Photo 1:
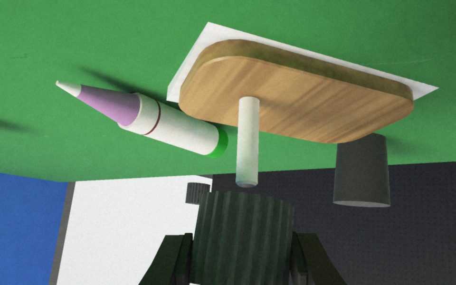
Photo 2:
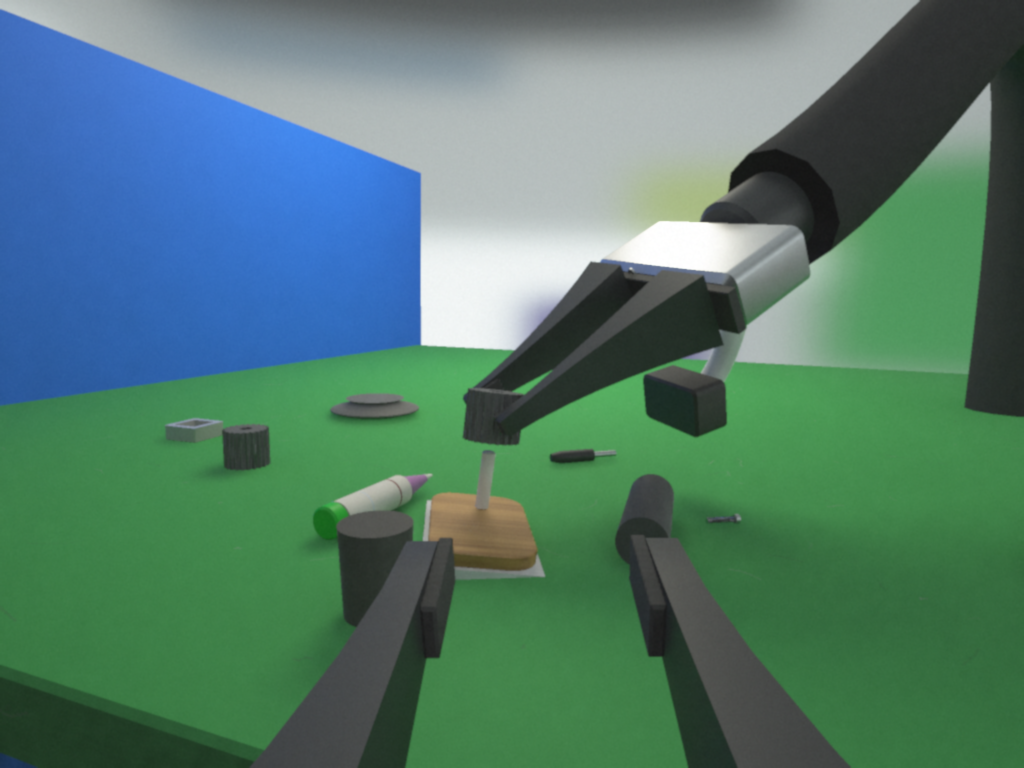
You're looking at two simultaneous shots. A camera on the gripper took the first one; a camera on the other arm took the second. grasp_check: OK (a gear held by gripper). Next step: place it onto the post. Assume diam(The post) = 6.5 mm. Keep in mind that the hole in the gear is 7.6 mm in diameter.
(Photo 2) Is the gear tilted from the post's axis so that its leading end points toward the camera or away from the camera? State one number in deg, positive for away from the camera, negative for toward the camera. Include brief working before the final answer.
If it were straight, the gear would be seen about 77° from end-on
It's seen about 82° from end-on
Its rear end leans 82 - 77 = 5° away from the camera, so its leading end points toward the camera
Answer: -5
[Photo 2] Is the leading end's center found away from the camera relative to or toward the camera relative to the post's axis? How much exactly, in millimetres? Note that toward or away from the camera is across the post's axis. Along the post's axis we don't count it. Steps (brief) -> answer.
Photo 2: leading end at (491, 440), post at (489, 451)
Photo 1: leading end at (247, 203), post at (246, 185)
Let g be the gap along the axis, d the offset away from photo 2's camera, and s the offset to the right in photo 2
s ≈ 0.2 mm
In photo 2 it looks 5.1 mm out along the axis: 0.97 g + 0.24 d = 5.1
In photo 1 it looks 0.3 mm across the axis (right is positive): -0.87 d + 0.49 s = 0.3
Solving: g = 5.3 mm, d = -0.2 mm
Answer: toward, 0.2 mm
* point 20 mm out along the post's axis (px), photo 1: (244, 255)
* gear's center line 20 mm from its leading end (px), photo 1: (238, 275)
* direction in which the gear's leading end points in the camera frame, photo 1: [0.14, -0.93, 0.35]
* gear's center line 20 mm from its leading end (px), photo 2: (495, 399)
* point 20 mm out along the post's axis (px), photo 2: (494, 410)
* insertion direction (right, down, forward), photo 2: [-0.14, 0.98, 0.13]
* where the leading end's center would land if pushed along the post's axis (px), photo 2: (489, 451)
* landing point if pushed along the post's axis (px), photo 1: (247, 185)
